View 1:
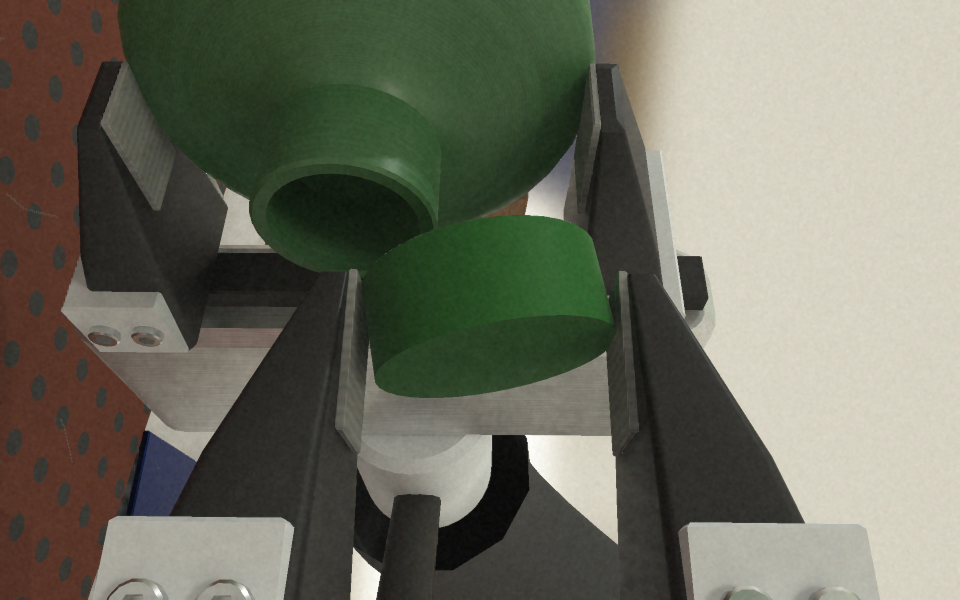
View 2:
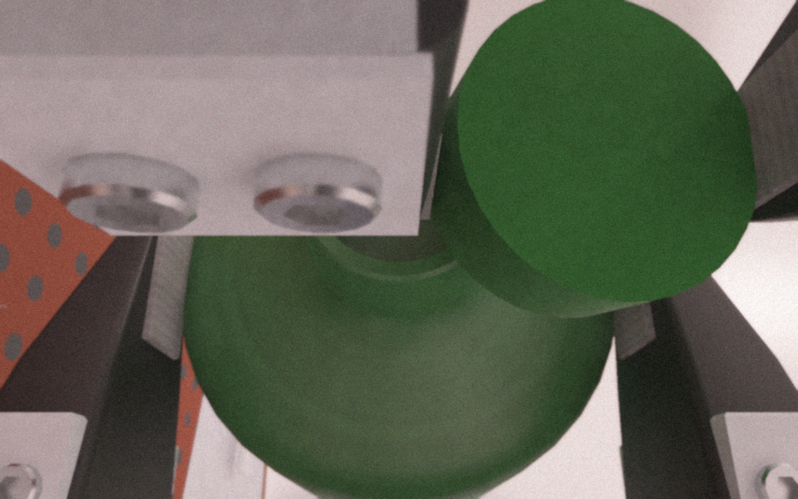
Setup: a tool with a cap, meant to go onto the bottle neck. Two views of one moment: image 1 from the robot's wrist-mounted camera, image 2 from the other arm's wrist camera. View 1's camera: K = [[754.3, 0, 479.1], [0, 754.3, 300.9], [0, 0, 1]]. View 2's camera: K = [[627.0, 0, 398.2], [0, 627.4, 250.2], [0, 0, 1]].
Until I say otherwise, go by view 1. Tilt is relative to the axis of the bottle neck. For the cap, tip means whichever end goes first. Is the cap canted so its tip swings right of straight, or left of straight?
Left
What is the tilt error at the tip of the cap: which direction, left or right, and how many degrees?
Left, 13°
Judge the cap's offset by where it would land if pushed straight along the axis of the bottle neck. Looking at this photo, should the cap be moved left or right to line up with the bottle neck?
It should be moved left.
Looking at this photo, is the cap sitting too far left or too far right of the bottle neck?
It's sitting too far right.
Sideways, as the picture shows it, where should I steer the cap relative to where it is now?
Further left
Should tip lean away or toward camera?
away
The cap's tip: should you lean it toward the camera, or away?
away
